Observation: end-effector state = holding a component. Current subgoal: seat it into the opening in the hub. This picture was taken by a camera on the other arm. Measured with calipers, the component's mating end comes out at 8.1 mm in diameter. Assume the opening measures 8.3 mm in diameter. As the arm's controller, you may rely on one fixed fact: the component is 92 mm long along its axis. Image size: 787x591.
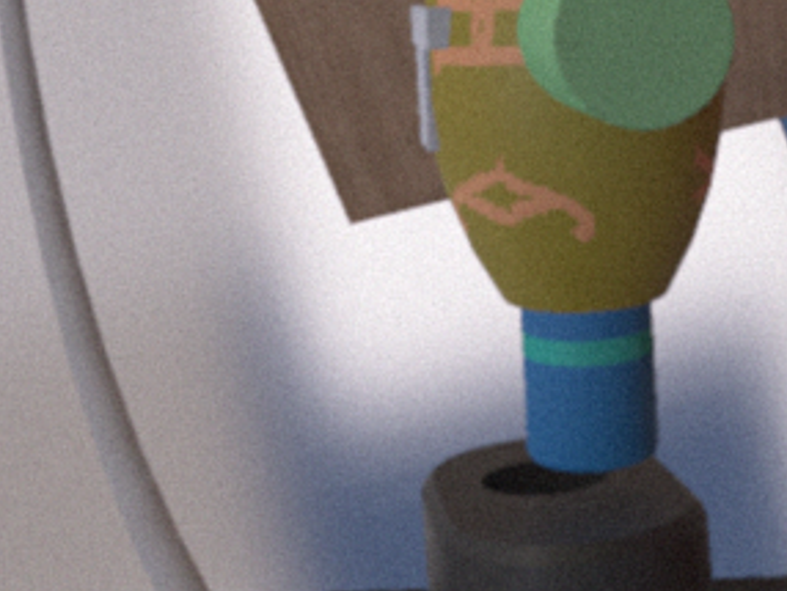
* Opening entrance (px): (546,476)
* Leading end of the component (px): (593,449)
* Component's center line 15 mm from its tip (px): (580,204)
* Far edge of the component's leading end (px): (591,430)
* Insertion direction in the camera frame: [0.08, 0.99, -0.07]
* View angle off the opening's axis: 75 deg
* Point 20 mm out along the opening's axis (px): (521,157)
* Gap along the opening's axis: 0.21 cm
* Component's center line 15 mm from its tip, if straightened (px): (574,203)
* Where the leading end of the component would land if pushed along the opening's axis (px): (596,485)

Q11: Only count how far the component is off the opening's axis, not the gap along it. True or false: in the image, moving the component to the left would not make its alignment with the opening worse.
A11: True

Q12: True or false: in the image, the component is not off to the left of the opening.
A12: True

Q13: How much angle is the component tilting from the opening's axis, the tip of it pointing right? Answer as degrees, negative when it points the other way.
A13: -1

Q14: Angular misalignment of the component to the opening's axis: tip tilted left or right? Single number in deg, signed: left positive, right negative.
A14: 1

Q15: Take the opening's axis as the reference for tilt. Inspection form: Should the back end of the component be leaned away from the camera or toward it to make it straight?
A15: The back end should be leaned 4° away from the camera.

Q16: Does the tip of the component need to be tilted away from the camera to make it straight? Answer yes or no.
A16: no

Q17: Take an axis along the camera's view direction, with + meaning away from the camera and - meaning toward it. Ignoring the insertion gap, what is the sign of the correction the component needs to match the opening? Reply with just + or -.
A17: +

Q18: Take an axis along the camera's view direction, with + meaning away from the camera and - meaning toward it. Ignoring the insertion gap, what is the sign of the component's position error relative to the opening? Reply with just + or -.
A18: -
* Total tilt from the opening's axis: 4 deg
